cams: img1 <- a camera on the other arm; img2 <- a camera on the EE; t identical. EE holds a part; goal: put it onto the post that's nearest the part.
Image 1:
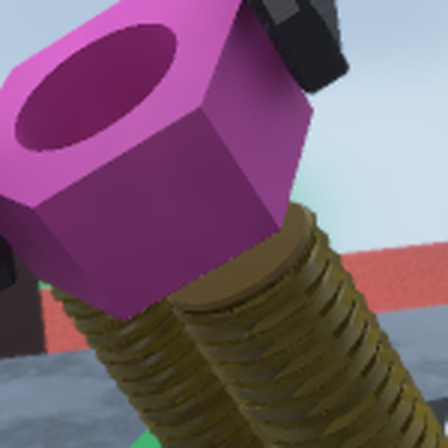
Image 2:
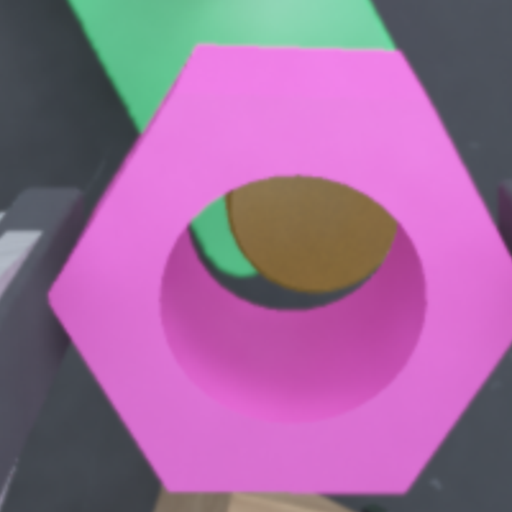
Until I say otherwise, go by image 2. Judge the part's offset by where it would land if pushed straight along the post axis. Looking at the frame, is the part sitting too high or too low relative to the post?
Too high
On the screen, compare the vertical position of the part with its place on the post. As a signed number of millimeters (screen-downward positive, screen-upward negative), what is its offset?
-1.6 mm
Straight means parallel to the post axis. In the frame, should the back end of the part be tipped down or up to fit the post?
up
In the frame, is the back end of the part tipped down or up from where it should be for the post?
down
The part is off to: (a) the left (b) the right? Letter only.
a
